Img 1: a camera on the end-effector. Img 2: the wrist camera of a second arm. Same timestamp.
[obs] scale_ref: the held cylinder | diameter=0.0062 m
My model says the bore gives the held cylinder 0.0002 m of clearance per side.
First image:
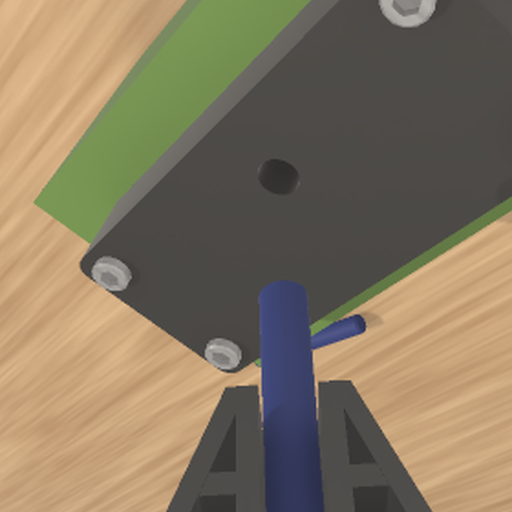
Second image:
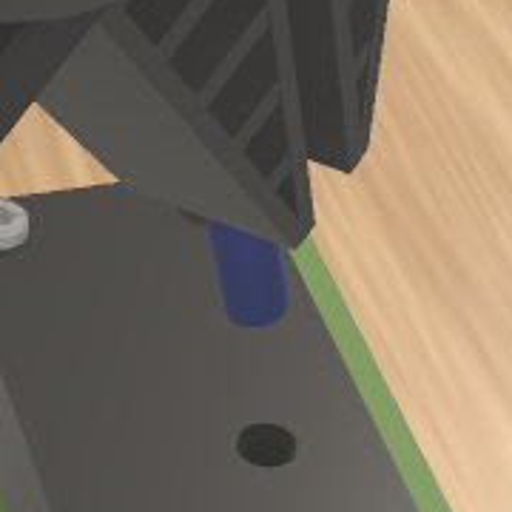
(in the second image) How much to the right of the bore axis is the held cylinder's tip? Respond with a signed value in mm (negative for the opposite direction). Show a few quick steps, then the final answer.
Tip at (257, 306), bore at (266, 444)
Gap along the axis ≈ 23.7 mm
Pushed straight in, it lands at (234, 479)
Its miss has a component of 26.9 px left
Scale that way ≈ 9.68 px/mm
Offset = 26.9 / 9.68 = 2.8 mm
=> -2.8
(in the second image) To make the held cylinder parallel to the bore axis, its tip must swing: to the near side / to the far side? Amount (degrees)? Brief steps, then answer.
Tip at (257, 306)
10 mm back along its center line: (244, 240)
If it were straight, that would be at (268, 225)
The difference has a component of 14.1 px to the near side
At about 6.85 px/mm, that's 14.1 / 6.85 = 2.1 mm
Its rear end leans asin(2.1 / 10) = 12° that way, so its tip points to the far side
=> 12° to the near side
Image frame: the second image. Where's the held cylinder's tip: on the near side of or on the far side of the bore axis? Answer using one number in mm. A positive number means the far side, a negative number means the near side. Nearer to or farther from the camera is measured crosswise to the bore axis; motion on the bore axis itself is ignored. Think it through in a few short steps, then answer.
The second image: tip at (257, 306), bore at (266, 444)
The first image: tip at (283, 292), bore at (278, 177)
Let g be the gap along the axis, d the offset away from the second image's camera, and s the offset to the right in the second image
s ≈ -2.8 mm
In the second image it looks 13.1 mm out along the axis: 0.72 g + 0.69 d = 13.1
In the first image it looks 6.1 mm across the axis (right is positive): -0.71 d - 0.7 s = 6.1
Solving: g = 23.8 mm, d = -5.8 mm
=> -5.8
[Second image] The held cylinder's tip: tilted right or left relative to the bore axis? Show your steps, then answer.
Tip at (257, 306)
10 mm back along its center line: (244, 240)
If it were straight, that would be at (268, 225)
The difference has a component of 21.7 px left
At about 10.76 px/mm, that's 21.7 / 10.76 = 2.0 mm
Its rear end leans asin(2.0 / 10) = 12° that way, so its tip points right
=> right
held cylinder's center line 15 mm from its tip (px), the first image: (288, 391)
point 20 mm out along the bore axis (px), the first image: (242, 266)
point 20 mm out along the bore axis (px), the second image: (287, 299)
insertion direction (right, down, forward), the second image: [-0.03, 0.68, 0.73]
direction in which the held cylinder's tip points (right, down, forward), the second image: [0.21, 0.53, 0.82]
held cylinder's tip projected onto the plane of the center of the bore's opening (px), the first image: (320, 182)
